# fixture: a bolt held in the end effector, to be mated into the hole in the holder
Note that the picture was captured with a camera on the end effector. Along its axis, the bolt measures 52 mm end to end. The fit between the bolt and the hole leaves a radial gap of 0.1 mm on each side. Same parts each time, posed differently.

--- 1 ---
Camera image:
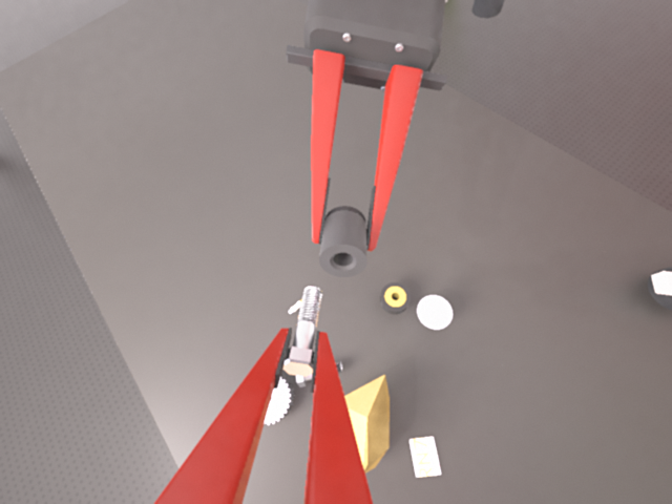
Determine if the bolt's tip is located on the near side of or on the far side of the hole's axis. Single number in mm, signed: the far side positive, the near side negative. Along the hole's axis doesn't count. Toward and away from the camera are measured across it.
27.4
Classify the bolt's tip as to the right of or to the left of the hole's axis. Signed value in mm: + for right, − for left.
-16.9
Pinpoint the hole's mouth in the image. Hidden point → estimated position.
(343, 261)

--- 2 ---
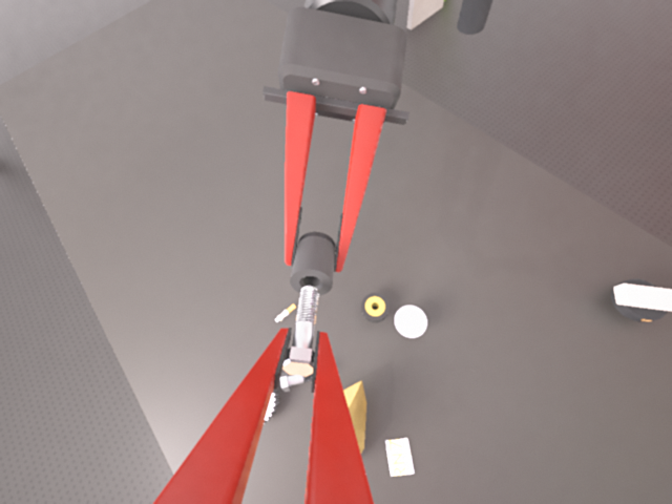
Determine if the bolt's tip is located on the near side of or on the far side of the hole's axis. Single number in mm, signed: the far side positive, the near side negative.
0.0
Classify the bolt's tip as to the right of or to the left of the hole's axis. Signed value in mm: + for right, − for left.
0.0
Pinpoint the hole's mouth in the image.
(311, 283)

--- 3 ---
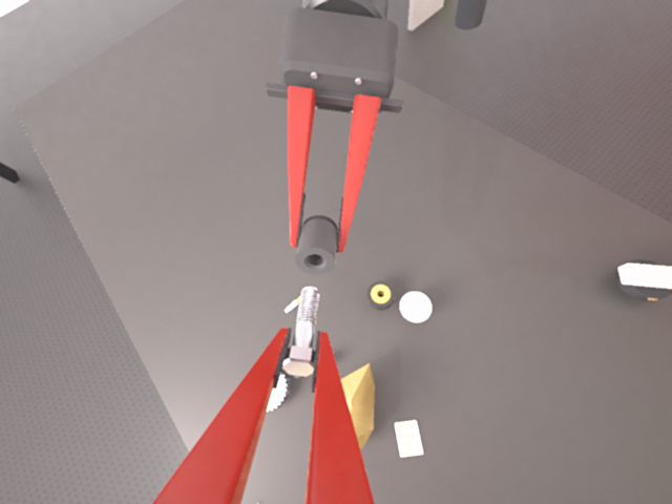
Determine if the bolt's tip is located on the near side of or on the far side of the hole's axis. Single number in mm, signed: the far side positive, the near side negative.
1.7
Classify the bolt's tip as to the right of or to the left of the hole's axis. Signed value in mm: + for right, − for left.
-0.1
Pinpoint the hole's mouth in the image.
(315, 262)

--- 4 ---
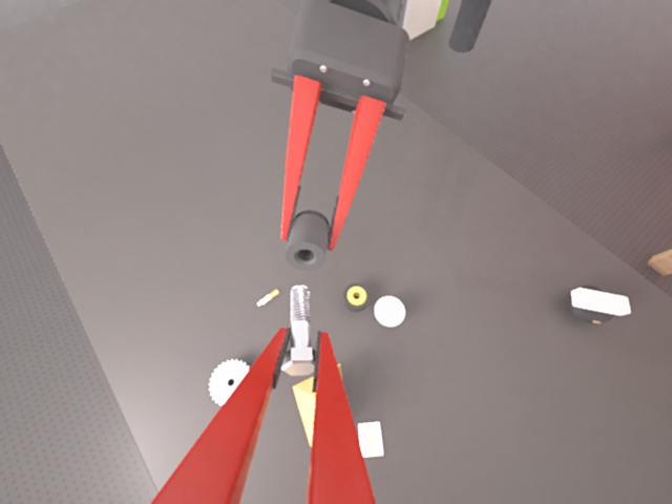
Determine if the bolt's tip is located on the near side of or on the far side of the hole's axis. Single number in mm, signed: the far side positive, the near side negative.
4.8
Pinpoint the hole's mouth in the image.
(305, 257)

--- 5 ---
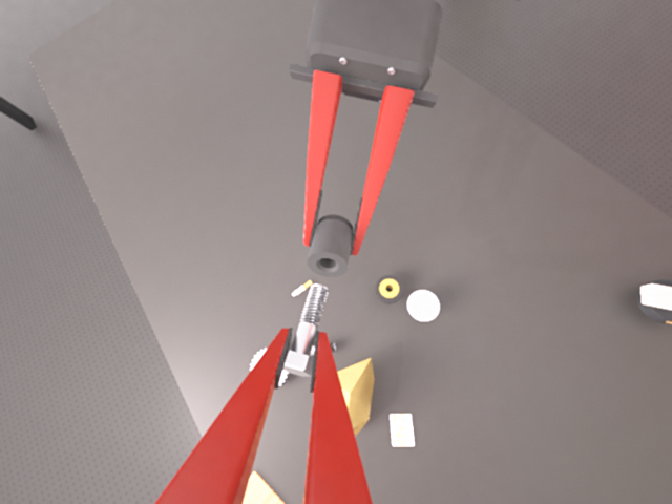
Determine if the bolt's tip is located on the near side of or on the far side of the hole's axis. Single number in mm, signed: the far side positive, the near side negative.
-4.0
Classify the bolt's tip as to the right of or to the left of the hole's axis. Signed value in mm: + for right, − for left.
-1.7
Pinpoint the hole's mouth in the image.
(327, 265)

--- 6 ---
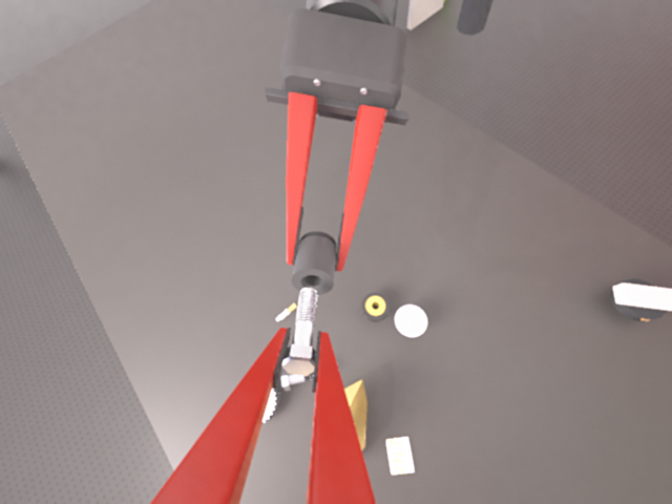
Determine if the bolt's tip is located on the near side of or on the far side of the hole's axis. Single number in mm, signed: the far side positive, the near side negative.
1.6
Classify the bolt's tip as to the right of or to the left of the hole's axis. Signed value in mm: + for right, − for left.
-1.4
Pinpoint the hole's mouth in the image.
(312, 282)

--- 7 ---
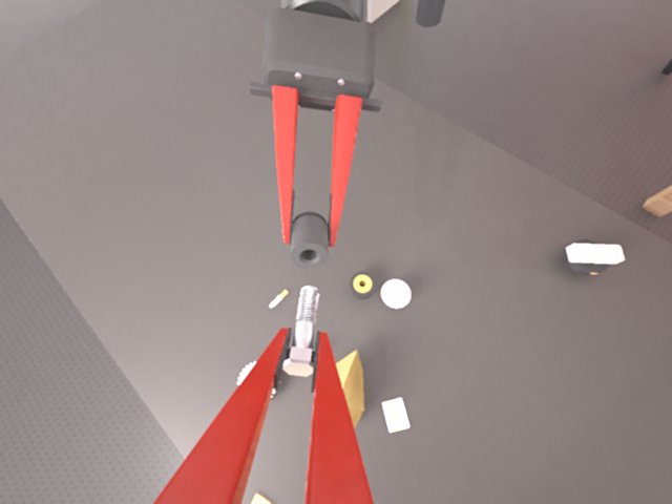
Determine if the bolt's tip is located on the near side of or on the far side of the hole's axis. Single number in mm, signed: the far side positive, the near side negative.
-4.9
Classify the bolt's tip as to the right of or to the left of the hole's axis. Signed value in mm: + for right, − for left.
0.6
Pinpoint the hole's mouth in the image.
(309, 256)

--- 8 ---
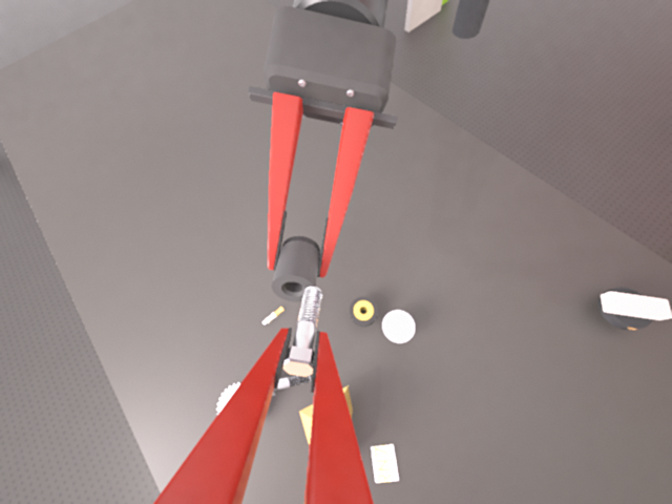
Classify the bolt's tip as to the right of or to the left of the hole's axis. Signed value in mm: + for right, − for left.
13.4
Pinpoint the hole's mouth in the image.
(293, 289)
